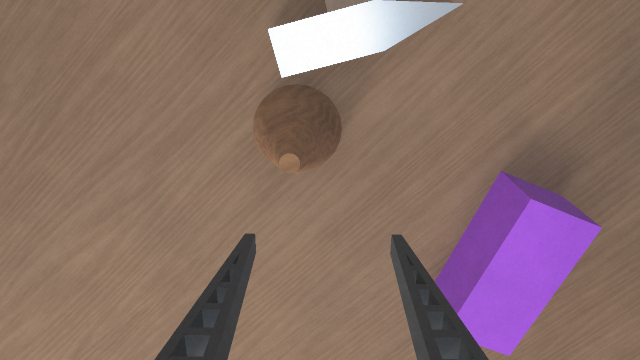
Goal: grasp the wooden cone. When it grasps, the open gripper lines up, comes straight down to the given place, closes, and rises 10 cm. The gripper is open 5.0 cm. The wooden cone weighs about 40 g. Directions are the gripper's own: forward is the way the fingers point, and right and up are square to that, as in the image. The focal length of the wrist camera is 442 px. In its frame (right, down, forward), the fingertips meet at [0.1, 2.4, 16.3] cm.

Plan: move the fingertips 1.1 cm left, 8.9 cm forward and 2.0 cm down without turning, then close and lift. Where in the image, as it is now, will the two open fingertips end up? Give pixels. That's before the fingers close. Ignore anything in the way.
[261, 197] and [348, 197]

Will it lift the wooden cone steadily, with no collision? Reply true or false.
false

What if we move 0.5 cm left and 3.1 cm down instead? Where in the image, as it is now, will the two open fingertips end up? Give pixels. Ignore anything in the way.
[247, 312] and [374, 313]
